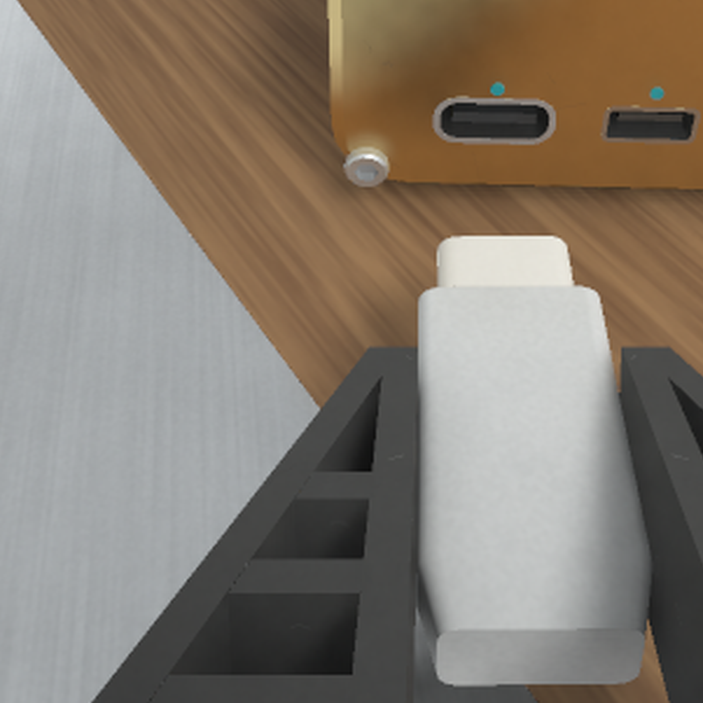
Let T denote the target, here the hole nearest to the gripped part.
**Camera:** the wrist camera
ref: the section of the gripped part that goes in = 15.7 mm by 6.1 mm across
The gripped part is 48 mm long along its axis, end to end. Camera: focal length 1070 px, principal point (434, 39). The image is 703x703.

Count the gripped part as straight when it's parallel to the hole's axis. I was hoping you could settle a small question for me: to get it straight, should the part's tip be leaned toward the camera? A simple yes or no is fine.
Yes
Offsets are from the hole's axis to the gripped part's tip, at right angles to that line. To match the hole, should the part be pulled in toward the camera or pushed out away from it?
Pushed out
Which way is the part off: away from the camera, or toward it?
toward
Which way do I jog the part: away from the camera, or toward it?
away
